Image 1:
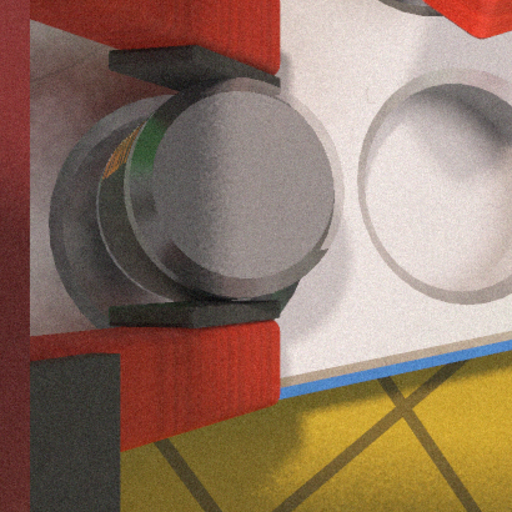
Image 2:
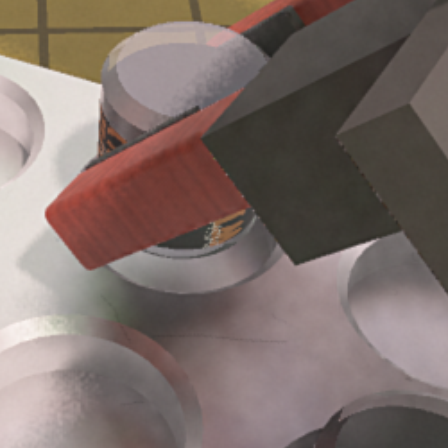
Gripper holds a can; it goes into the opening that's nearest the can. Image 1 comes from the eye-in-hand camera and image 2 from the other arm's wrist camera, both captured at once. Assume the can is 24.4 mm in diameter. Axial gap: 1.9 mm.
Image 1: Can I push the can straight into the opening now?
Yes. It's lined up and straight, so push it straight in.
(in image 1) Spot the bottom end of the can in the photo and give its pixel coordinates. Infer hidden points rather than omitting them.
(189, 210)
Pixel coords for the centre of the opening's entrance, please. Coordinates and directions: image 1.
(185, 226)
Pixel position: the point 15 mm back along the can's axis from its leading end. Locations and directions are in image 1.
(218, 197)
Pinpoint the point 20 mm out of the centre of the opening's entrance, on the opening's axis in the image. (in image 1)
(226, 215)
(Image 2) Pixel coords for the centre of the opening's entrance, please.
(181, 207)
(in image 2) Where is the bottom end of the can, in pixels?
(175, 206)
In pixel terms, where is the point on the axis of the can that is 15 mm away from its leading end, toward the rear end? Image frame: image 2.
(184, 134)
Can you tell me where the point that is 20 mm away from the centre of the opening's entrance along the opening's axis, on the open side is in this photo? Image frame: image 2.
(193, 107)
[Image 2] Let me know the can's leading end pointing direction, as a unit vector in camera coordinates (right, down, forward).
[-0.01, 0.66, 0.75]
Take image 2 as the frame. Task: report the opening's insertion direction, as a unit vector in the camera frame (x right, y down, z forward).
[-0.01, 0.68, 0.73]
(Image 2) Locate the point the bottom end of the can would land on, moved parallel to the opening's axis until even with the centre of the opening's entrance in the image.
(174, 214)
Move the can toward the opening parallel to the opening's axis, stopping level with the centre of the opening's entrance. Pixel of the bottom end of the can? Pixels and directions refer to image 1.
(185, 211)
